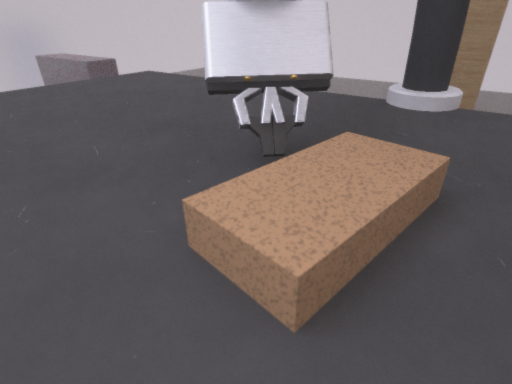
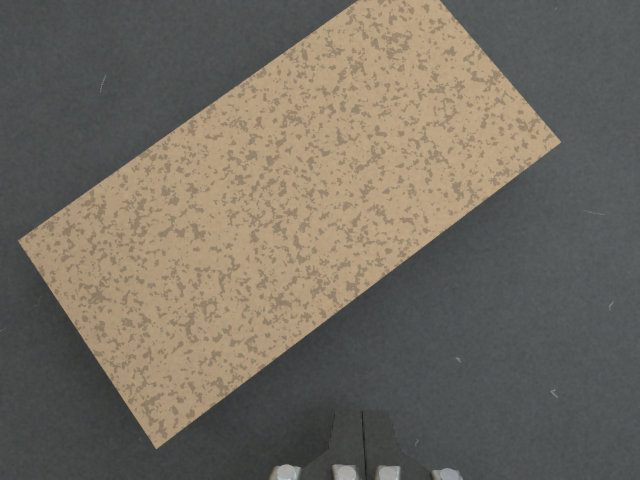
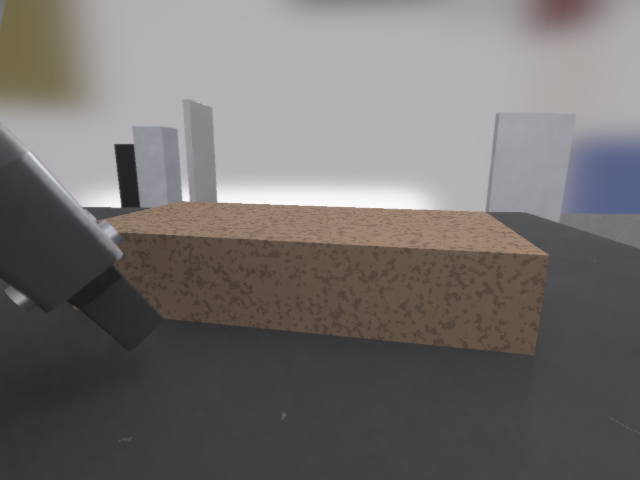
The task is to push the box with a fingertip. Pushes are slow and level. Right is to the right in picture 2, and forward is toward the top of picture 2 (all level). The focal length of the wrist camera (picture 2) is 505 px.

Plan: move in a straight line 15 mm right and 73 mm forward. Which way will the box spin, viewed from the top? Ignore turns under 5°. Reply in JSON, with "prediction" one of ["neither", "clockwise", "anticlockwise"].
{"prediction": "anticlockwise"}
